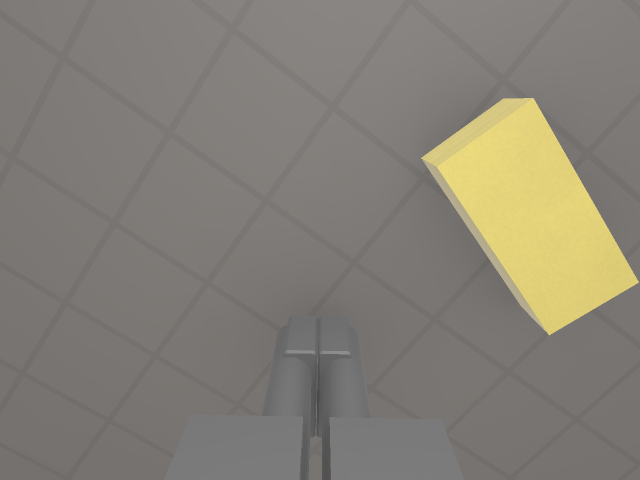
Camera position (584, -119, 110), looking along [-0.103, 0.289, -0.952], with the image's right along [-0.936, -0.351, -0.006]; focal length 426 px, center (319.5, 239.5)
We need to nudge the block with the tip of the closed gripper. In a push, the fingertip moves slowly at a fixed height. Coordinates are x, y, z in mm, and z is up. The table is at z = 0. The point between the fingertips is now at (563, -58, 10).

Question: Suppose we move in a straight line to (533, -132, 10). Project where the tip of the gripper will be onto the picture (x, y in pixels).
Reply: (553, 128)

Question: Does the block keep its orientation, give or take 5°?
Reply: No
